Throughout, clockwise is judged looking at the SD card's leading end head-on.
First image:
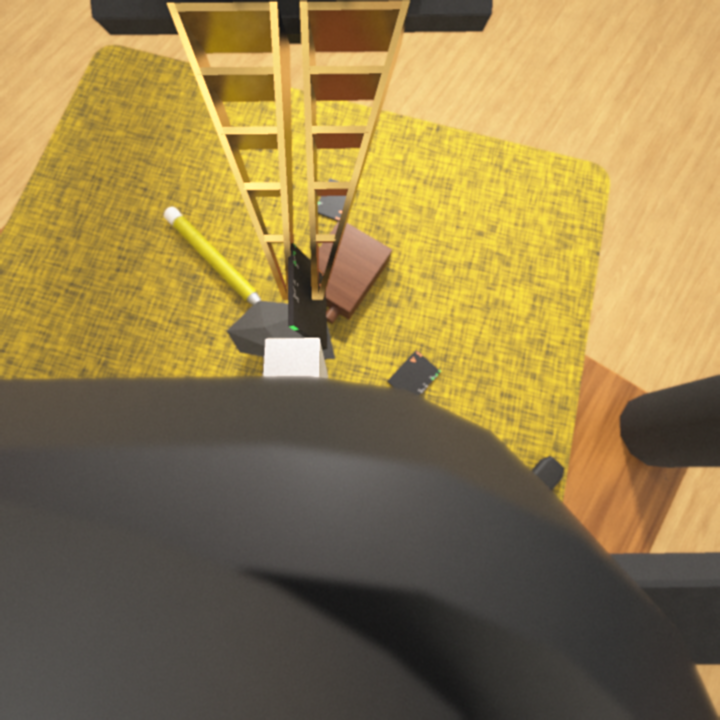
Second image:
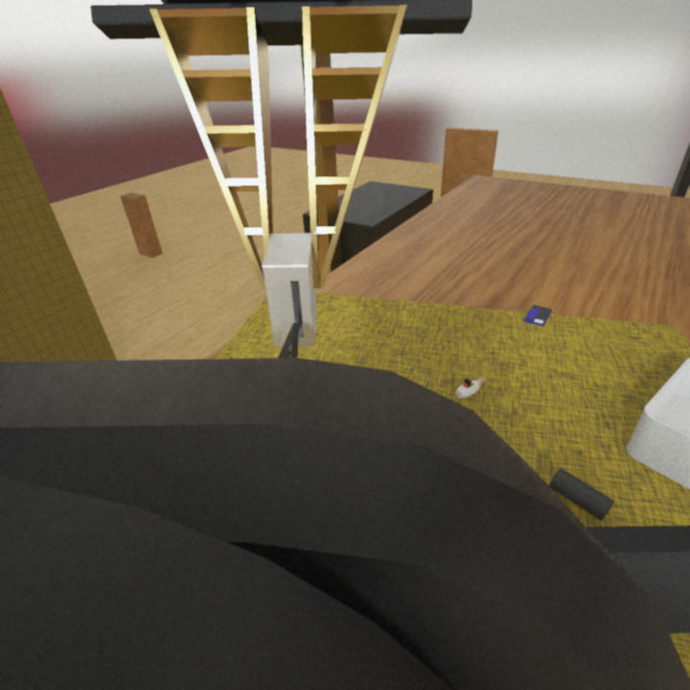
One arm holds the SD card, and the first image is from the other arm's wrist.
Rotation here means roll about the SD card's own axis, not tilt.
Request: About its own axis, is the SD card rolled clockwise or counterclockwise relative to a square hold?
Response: counterclockwise
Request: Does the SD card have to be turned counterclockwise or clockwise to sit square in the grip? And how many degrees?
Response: 24° clockwise
